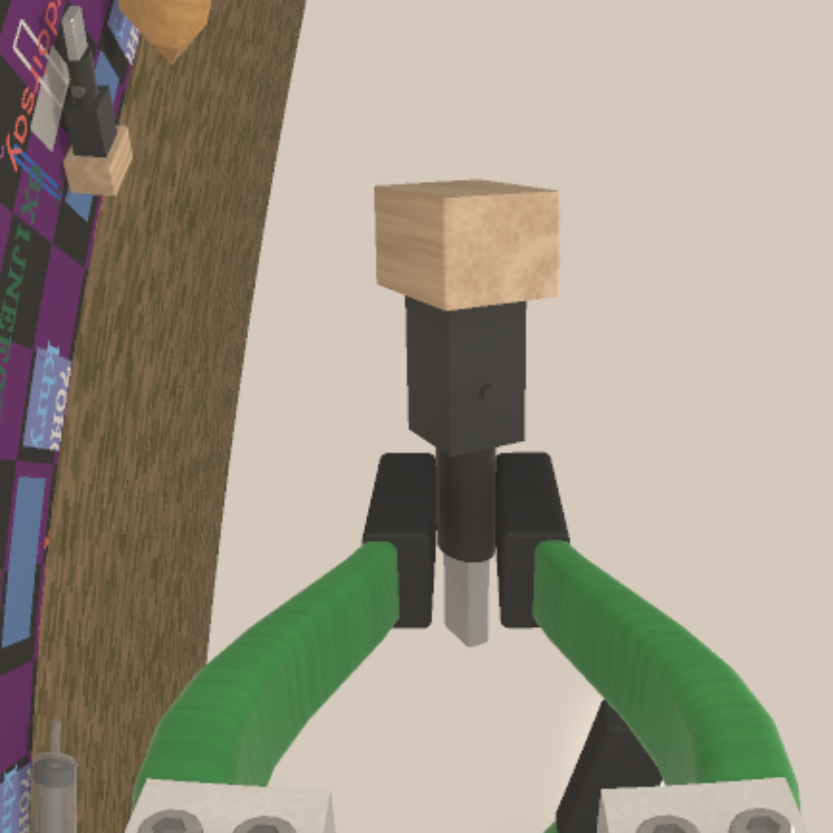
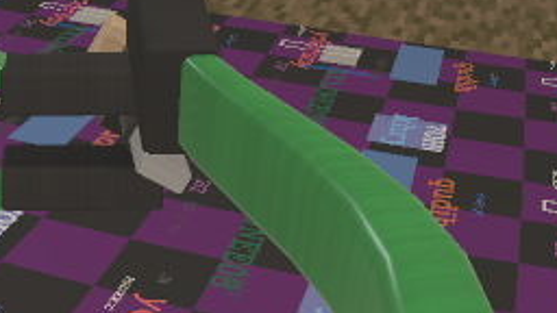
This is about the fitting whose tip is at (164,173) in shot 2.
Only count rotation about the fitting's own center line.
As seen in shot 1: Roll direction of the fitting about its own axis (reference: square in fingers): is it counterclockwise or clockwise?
Counterclockwise

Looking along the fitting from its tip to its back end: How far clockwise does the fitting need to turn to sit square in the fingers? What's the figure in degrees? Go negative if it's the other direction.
-30

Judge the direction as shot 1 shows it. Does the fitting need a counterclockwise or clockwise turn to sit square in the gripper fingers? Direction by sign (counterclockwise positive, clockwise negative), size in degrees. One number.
-30
